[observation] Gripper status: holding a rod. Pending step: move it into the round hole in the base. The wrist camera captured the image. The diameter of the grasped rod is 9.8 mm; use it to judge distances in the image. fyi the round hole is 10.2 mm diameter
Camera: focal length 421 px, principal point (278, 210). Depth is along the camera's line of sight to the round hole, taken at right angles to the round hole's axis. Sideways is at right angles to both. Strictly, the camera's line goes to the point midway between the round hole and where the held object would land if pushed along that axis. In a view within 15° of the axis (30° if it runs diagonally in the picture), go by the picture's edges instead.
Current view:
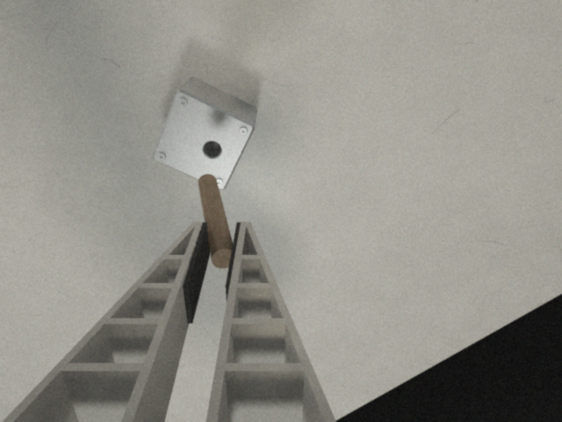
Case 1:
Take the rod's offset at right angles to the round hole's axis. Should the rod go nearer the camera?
Yes
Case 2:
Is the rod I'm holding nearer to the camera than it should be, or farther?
It's farther than it should be.
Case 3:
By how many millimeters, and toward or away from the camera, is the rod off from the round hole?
1.7 mm away from the camera.
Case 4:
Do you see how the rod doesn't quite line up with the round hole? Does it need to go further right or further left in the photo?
It needs to go further left.
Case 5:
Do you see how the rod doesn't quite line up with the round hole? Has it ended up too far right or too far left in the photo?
It's ended up too far right.
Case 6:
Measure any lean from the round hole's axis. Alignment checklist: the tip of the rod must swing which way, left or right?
right
